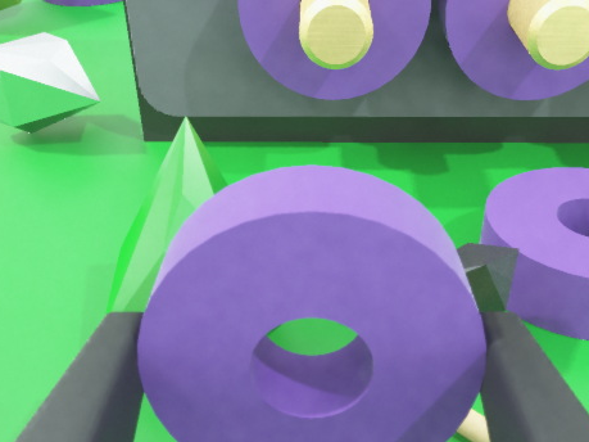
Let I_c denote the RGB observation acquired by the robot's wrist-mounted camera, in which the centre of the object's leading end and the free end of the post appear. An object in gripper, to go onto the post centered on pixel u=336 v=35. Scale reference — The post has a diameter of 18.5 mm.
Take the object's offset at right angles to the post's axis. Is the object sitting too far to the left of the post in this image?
Yes
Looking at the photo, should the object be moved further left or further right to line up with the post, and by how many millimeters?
Further right, 6 mm
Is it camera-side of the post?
No.
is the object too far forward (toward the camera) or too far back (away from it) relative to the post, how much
too far back, 19 mm
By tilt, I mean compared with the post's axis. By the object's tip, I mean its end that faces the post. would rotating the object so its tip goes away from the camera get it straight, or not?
no
